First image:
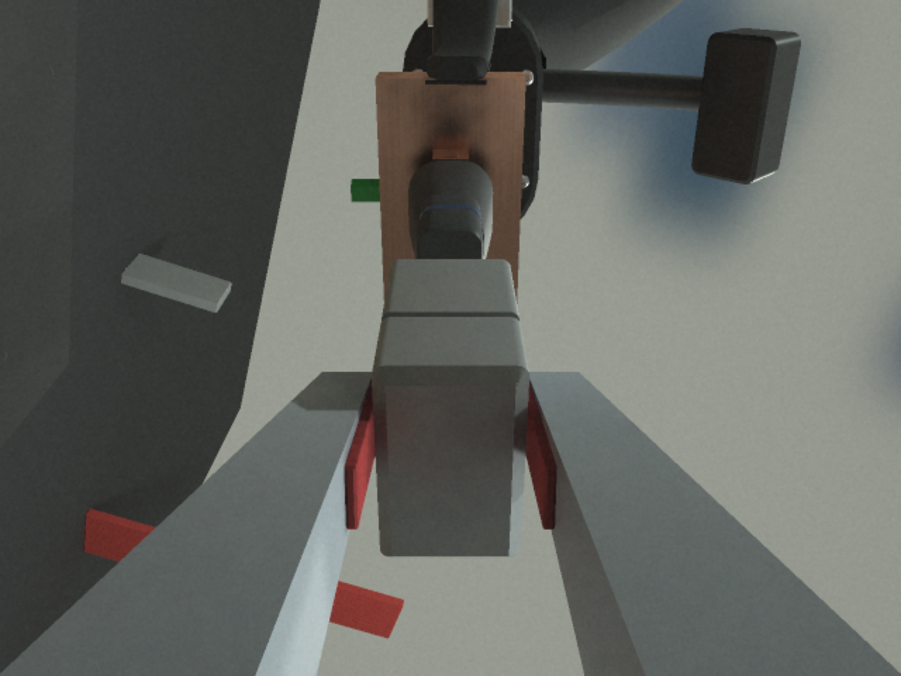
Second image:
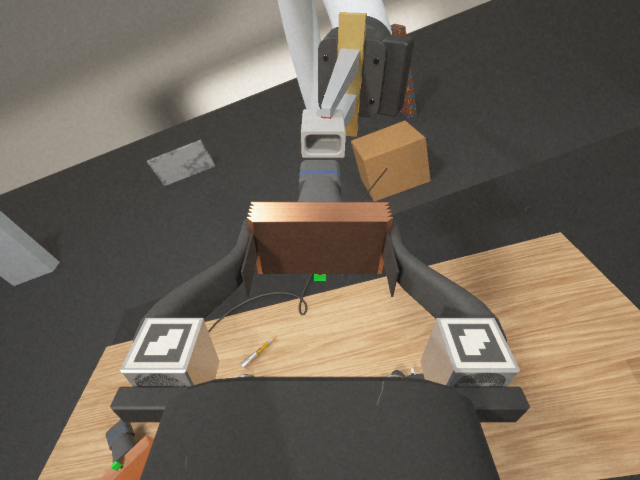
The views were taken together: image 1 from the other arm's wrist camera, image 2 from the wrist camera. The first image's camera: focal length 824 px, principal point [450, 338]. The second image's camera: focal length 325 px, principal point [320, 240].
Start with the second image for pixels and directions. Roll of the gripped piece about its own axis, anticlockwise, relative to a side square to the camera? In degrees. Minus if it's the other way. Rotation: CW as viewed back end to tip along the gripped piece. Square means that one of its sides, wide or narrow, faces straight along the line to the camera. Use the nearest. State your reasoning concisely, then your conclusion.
Across its tip, its midline runs from [301, 169] to [338, 169]
Square to the camera, that would run from [301, 169] to [338, 169]
So it's rolled about 0°
Final answer: 0

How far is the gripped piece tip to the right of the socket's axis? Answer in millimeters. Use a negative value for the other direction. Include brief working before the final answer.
Tip at [319, 169], socket at [323, 144]
Gap along the axis ≈ 28.6 mm
Pushed straight in, it lands at [319, 144]
Its miss has a component of 3.3 px to the left
Scale that way ≈ 1.57 px/mm
Offset = 3.3 / 1.57 = 2.1 mm
Final answer: -2.1

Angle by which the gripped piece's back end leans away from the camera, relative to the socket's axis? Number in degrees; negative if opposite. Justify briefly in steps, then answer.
If it were straight, the gripped piece would be seen about 32° from end-on
It's seen about 32° from end-on
Its back end leans 32 - 32 = 0°
Final answer: 0
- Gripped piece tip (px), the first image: [450, 284]
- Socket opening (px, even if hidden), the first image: [450, 342]
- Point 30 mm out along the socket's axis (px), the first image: [450, 271]
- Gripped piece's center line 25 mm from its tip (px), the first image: [450, 239]
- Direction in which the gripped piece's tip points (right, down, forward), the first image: [0.00, 0.45, -0.89]
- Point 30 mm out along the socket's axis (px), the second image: [323, 170]
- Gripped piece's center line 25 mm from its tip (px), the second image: [319, 195]
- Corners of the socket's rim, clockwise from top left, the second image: [305, 135], [341, 135], [340, 153], [305, 153]
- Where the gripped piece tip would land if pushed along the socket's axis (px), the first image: [450, 354]
